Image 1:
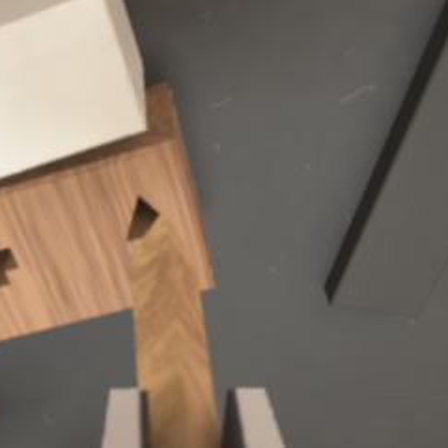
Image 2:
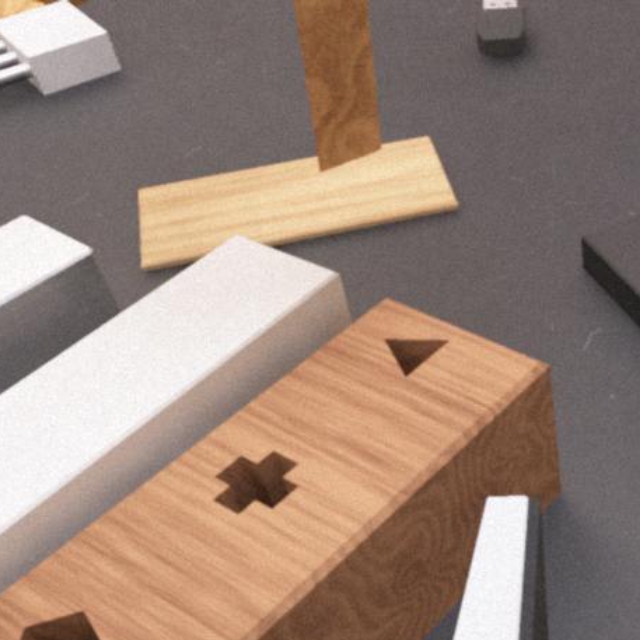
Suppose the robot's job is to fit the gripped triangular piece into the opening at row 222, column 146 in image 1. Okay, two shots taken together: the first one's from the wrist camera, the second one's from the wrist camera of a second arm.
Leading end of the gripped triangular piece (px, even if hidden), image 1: (162, 237)
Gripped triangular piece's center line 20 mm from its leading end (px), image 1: (170, 312)
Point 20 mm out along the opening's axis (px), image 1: (149, 268)
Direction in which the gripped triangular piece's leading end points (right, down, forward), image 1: [-0.04, -0.77, 0.64]
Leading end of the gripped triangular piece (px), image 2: (340, 153)
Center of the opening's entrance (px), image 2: (413, 351)
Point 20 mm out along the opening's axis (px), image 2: (394, 263)
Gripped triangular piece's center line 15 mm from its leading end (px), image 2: (330, 74)
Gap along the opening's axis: 34 mm
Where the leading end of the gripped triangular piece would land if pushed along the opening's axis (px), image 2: (377, 310)
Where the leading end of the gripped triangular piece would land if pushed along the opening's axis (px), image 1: (155, 158)

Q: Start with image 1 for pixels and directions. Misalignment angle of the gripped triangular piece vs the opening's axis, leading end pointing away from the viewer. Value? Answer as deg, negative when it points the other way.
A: -9

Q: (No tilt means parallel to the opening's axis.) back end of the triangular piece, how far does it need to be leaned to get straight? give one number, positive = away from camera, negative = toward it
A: -9°

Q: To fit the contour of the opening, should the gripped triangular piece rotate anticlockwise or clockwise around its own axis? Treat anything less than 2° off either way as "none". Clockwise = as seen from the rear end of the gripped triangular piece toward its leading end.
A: Anticlockwise

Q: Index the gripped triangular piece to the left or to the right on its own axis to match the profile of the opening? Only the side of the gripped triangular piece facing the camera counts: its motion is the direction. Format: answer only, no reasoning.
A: Left

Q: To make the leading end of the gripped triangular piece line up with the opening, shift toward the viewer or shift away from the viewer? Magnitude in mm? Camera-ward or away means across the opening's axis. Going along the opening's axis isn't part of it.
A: 16 mm away

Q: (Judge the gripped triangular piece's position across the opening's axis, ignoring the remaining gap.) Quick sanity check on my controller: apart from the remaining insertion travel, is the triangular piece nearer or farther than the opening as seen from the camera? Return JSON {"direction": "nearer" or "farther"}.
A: {"direction": "nearer"}

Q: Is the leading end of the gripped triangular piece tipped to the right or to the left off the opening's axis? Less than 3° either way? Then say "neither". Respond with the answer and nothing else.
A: neither
